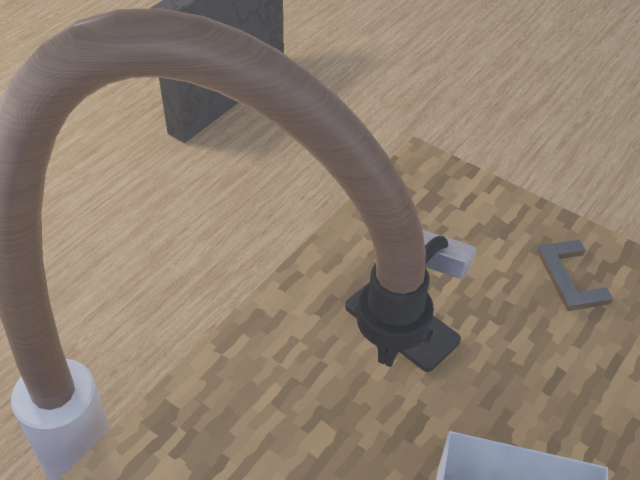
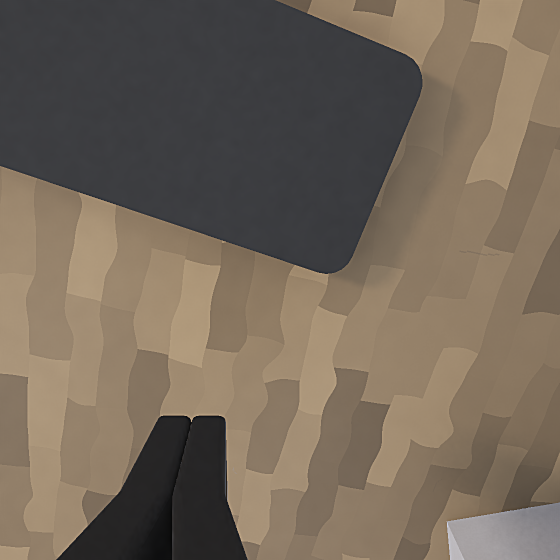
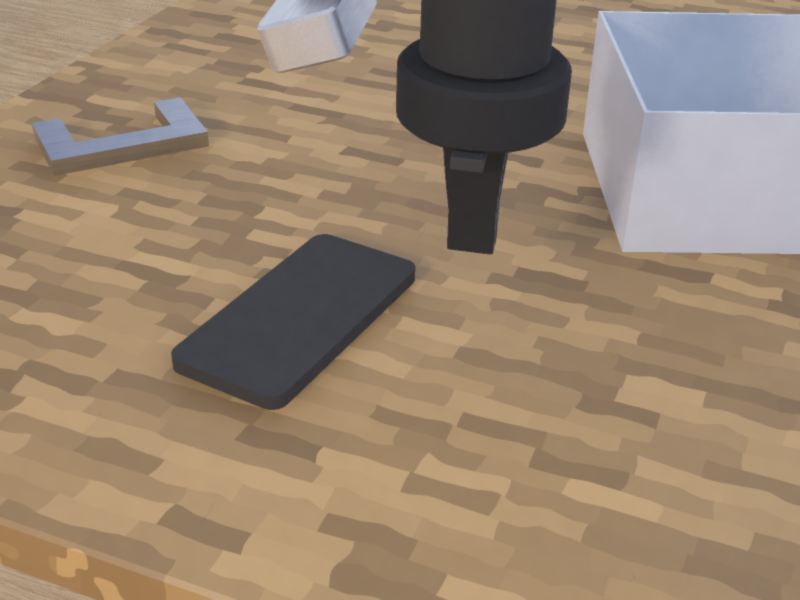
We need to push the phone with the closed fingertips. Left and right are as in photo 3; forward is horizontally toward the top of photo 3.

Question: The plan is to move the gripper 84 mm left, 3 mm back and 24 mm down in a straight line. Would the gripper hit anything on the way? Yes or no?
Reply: No
